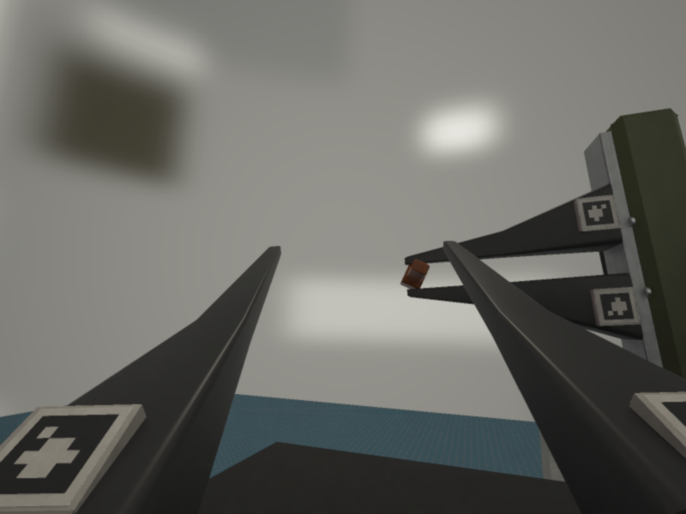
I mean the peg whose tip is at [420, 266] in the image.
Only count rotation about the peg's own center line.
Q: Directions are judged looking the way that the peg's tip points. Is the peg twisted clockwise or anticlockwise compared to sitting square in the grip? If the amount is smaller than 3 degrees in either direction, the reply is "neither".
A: anticlockwise
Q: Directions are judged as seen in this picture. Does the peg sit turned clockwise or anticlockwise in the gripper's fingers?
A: clockwise
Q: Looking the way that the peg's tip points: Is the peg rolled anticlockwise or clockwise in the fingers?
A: anticlockwise
